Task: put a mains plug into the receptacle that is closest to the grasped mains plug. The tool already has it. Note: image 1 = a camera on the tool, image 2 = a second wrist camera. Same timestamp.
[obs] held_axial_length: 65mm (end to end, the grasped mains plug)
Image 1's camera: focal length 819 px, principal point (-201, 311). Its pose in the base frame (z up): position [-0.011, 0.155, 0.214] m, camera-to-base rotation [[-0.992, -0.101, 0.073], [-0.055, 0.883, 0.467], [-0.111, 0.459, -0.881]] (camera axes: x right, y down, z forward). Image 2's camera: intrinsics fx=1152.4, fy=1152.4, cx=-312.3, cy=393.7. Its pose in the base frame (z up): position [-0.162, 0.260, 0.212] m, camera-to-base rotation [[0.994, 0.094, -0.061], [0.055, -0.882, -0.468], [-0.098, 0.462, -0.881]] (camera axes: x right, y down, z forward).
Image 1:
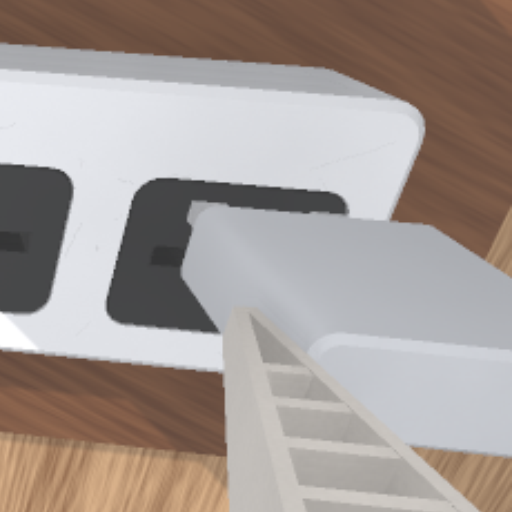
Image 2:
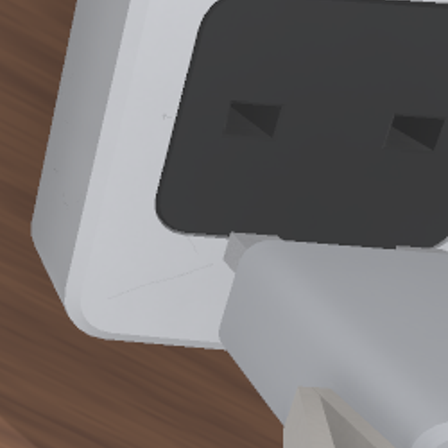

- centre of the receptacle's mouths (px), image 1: (221, 262)
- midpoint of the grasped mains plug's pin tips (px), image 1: (264, 216)
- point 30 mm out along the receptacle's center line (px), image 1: (278, 329)
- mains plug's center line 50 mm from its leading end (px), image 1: (400, 344)
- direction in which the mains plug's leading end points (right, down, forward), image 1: [0.12, -0.46, 0.88]
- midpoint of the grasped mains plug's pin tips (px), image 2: (331, 253)
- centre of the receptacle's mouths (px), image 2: (334, 127)
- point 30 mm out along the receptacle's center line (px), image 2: (436, 194)
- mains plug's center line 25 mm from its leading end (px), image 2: (416, 329)
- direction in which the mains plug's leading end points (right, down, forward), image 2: [0.09, -0.46, 0.88]
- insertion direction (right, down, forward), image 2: [0.10, -0.46, 0.88]
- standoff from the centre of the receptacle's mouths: 11 mm
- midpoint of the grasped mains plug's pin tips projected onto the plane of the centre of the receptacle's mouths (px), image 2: (301, 226)
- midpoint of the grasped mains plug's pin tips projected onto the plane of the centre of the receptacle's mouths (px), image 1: (243, 197)
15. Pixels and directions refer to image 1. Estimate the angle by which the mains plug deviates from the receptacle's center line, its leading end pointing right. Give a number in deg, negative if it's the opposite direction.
0.5
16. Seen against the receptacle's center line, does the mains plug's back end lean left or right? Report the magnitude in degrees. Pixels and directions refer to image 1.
left, 0.5°
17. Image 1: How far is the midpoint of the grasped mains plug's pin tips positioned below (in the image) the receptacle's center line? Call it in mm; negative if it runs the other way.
-15
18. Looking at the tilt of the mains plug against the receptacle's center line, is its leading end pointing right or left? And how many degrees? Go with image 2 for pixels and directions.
left, 0.5°
